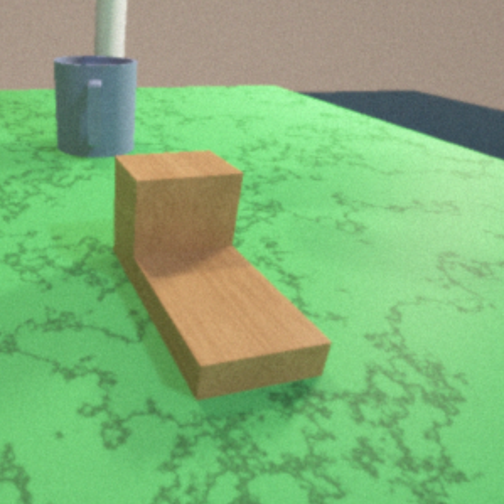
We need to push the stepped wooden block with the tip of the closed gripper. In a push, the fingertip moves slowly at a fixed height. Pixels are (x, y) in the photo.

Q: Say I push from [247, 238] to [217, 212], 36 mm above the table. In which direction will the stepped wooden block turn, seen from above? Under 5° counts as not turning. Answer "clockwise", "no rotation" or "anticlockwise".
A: anticlockwise
